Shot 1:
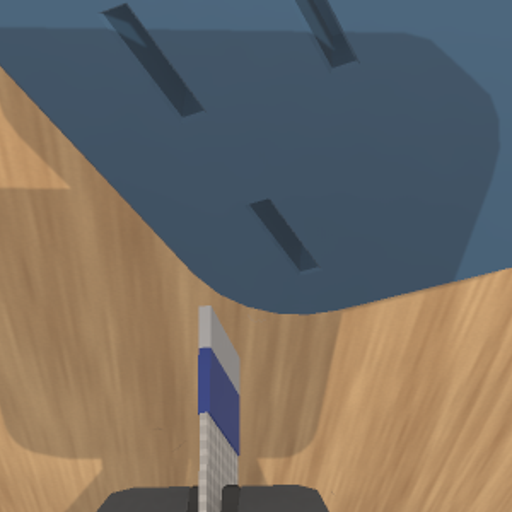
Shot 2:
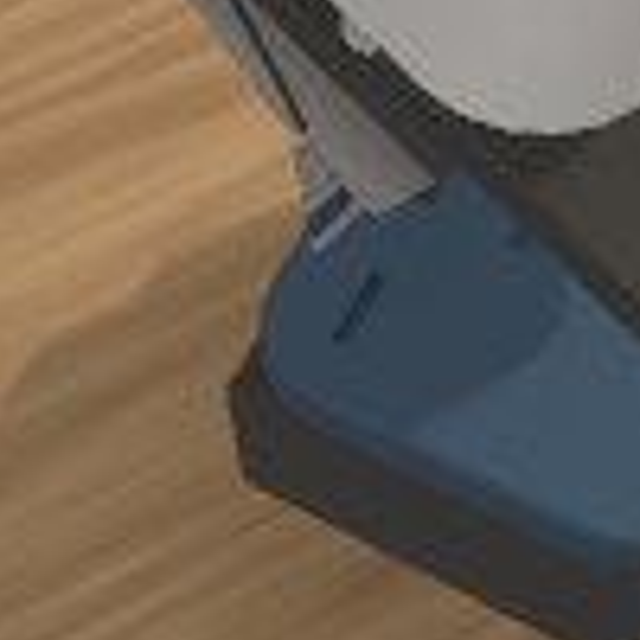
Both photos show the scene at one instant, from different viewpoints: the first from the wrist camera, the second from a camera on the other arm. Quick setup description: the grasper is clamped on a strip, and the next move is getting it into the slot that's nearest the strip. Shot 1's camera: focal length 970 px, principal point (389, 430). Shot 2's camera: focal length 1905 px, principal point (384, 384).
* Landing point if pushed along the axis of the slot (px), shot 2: (345, 268)
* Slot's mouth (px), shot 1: (285, 239)
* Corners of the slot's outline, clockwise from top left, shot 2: (373, 268), (387, 275), (345, 344), (331, 337)
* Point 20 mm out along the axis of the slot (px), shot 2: (357, 230)
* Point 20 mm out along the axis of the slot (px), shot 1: (279, 417)
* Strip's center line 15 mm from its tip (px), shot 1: (219, 490)
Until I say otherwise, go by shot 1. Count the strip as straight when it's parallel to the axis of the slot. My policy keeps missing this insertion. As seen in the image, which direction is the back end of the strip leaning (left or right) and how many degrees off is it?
Right, 3 degrees
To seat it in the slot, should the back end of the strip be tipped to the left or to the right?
left
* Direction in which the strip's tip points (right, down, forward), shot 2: [0.05, 0.32, 0.94]
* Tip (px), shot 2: (343, 221)
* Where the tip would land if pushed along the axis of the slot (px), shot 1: (227, 226)
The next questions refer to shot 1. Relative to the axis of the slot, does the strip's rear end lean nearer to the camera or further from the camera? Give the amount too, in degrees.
Further, 5 deg
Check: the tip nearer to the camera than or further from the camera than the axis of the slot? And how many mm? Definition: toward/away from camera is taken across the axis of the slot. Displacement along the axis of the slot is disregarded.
Nearer, 1.2 mm
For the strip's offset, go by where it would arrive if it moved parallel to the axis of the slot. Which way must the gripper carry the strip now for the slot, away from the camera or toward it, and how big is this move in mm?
Away from the camera, 1.2 mm.
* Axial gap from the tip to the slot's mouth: 12.4 mm
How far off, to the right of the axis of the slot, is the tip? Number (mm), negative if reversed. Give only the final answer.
-5.6
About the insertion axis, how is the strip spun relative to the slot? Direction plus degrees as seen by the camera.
CW 15°
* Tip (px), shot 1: (220, 333)
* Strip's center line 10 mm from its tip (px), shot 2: (337, 186)
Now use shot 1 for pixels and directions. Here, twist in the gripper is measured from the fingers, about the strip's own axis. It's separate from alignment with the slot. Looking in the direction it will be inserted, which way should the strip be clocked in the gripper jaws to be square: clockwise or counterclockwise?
Clockwise
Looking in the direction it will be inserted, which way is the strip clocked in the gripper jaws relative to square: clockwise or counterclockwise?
Counterclockwise
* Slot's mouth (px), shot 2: (359, 306)
